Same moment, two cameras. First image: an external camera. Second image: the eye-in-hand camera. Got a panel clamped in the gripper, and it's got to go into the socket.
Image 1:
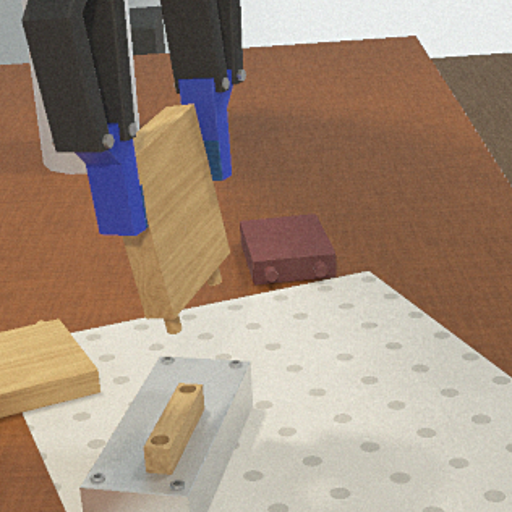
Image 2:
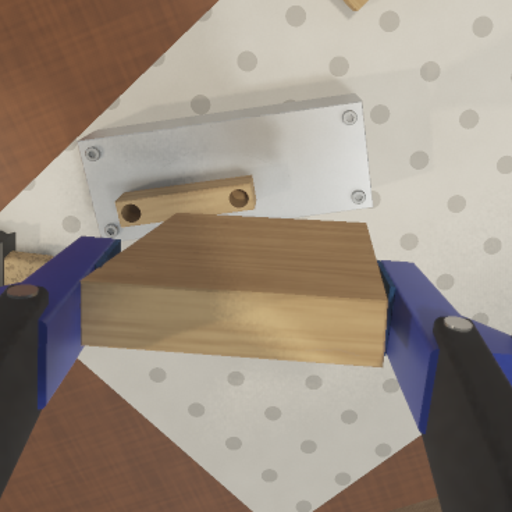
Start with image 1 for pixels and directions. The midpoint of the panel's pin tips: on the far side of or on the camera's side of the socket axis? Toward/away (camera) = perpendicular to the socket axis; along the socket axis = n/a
far side
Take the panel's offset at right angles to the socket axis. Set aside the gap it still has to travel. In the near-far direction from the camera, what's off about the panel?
It's too far from the camera.
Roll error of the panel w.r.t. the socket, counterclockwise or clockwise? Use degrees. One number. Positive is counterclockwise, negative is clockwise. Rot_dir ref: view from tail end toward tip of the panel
-10
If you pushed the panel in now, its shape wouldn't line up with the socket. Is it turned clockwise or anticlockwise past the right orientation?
It's turned clockwise past it.
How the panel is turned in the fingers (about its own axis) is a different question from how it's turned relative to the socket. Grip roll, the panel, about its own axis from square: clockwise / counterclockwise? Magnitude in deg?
3 deg counterclockwise
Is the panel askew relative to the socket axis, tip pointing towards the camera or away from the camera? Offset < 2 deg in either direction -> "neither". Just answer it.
neither
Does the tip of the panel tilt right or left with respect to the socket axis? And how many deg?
10 deg right
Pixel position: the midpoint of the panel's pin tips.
[195, 306]
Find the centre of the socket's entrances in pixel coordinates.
[174, 413]
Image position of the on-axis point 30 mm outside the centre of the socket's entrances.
[168, 345]
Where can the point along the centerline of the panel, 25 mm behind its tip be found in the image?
[181, 251]
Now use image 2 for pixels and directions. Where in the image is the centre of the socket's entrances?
[184, 205]
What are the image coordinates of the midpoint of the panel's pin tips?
[273, 230]
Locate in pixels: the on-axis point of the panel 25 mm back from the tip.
[263, 251]
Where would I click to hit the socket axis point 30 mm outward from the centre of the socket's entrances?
[168, 236]
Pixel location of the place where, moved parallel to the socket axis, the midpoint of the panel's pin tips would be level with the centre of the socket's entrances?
[275, 199]
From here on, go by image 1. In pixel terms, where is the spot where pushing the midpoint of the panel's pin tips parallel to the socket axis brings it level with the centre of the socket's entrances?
[200, 374]
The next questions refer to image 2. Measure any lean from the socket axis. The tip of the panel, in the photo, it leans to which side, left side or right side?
right
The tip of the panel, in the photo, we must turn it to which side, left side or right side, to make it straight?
left
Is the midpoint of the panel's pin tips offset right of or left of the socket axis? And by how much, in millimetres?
31 mm right
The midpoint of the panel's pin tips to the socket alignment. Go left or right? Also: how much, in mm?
31 mm left
